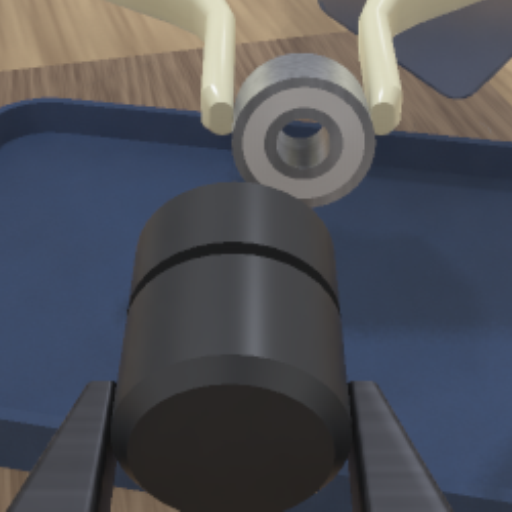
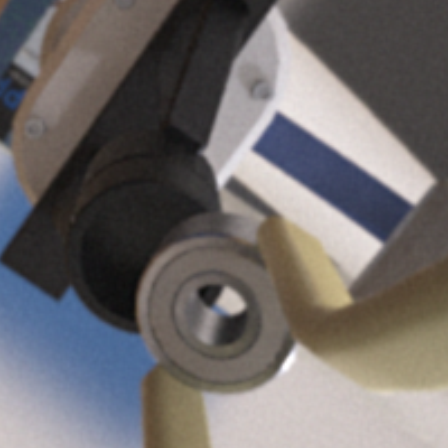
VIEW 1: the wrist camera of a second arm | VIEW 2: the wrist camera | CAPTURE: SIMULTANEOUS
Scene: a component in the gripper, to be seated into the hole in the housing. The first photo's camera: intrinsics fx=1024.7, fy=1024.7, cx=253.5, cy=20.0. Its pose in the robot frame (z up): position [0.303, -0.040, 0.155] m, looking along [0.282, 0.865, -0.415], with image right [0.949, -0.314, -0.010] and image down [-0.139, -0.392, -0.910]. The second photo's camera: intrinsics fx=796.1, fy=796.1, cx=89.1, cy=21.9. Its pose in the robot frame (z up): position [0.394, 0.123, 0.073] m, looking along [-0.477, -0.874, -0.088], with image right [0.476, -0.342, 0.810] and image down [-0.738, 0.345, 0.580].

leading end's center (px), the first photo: (303, 144)
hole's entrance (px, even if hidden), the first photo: (235, 257)
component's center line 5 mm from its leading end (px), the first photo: (301, 125)
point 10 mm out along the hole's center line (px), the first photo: (236, 195)
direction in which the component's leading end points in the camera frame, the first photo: [0.00, 0.31, -0.95]
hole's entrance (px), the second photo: (146, 260)
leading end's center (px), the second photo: (224, 286)
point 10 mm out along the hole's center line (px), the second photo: (143, 299)
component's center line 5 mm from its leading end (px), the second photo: (219, 303)
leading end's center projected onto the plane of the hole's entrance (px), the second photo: (217, 238)
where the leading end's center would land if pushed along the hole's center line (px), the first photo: (308, 217)
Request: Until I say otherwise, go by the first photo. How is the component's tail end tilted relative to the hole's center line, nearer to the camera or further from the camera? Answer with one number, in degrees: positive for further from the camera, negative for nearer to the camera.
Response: +12
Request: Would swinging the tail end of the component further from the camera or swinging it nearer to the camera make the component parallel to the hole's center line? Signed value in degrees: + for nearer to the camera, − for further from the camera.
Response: +12
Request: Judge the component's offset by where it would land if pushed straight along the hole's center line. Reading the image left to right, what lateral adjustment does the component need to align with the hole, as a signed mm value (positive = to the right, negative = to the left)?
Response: -7.7 mm
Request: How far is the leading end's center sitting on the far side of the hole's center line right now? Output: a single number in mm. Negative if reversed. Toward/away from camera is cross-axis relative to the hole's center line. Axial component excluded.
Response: -5.3
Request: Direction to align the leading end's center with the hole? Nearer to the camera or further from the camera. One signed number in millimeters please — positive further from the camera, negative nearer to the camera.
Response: +5.3
